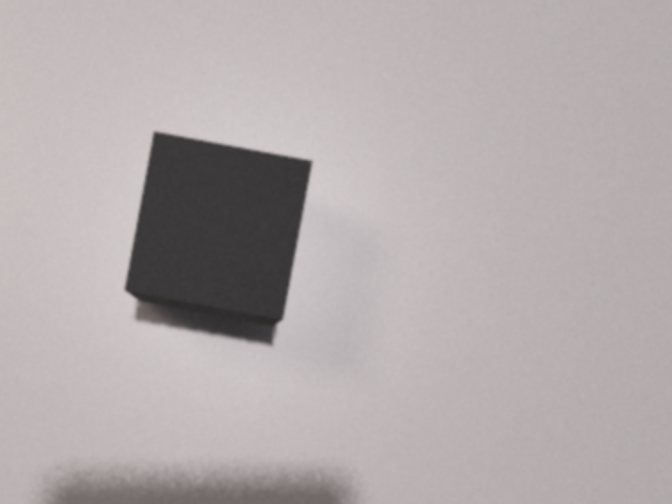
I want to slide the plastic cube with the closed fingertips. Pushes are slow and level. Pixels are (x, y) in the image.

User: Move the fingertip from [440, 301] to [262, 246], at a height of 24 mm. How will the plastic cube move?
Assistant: It slides along with almost no turn.
